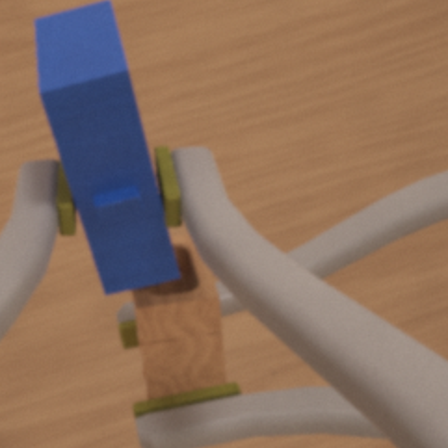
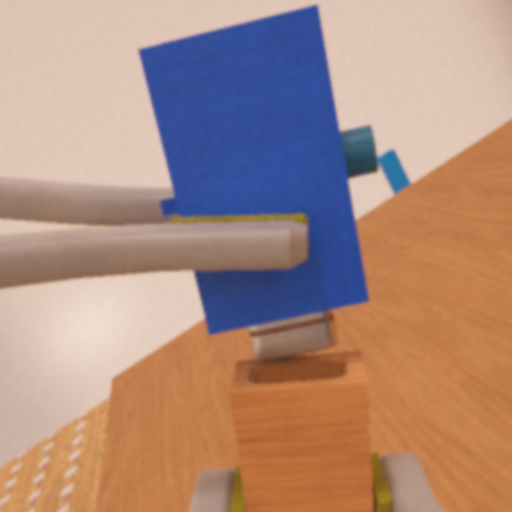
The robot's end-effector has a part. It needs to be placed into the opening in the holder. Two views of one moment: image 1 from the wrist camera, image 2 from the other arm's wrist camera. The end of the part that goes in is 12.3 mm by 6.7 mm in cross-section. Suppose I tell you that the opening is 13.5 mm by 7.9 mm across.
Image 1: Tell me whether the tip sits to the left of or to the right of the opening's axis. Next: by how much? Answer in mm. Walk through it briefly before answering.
Tip at [140, 265], opening at [169, 268]
Gap along the axis ≈ 1.4 mm
Pushed straight in, it lands at [141, 272]
Its miss has a component of 28.0 px to the left
Scale that way ≈ 6.06 px/mm
Offset = 28.0 / 6.06 = 4.6 mm
=> 4.6 mm left

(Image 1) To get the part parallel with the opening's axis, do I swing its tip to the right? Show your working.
Tip at [140, 265]
30 mm back along its center line: [97, 114]
If it were straight, that would be at [118, 98]
The difference has a component of 21.7 px to the left
At about 6.88 px/mm, that's 21.7 / 6.88 = 3.2 mm
Its back end leans asin(3.2 / 30) = 6° that way, so its tip points to the right
=> No

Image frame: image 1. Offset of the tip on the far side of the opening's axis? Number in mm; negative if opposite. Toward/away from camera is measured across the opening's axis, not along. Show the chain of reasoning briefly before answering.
Image 1: tip at [140, 265], opening at [169, 268]
Image 2: tip at [297, 350], opening at [298, 370]
Let g be the gap along the axis, d the offset away from image 1's camera, and s the offset to the right in image 1
s ≈ -4.6 mm
In image 1 it looks 1.0 mm out along the axis: 0.82 g + 0.58 d + 0.01 s = 1.0
In image 2 it looks 0.1 mm across the axis (right is positive): 1.0 d - 0.08 s = 0.1
Solving: g = 1.5 mm, d = -0.3 mm
=> -0.3

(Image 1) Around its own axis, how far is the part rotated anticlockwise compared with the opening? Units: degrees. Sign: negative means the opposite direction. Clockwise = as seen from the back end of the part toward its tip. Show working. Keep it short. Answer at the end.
Across its tip, its midline runs from [122, 269] to [159, 260]
Matched to the opening, that would run from [121, 269] to [159, 261]
So it's rolled about 0°
=> 0

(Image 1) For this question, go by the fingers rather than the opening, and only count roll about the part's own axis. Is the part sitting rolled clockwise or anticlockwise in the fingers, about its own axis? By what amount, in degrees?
4° anticlockwise

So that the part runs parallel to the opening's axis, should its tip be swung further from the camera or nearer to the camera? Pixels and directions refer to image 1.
Nearer

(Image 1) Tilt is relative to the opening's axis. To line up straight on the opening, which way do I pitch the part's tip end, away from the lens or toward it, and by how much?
Toward the lens, 7°

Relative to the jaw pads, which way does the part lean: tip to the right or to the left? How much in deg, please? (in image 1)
9° right
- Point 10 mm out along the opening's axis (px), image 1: [163, 217]
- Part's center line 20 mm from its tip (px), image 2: [268, 210]
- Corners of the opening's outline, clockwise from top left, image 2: [253, 365], [344, 357], [347, 376], [250, 384]
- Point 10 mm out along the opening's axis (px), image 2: [292, 301]
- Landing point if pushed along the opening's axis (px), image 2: [298, 359]

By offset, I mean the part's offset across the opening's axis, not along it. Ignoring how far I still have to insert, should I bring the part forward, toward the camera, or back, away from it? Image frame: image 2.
I should bring it forward.

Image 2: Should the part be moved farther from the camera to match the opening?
No
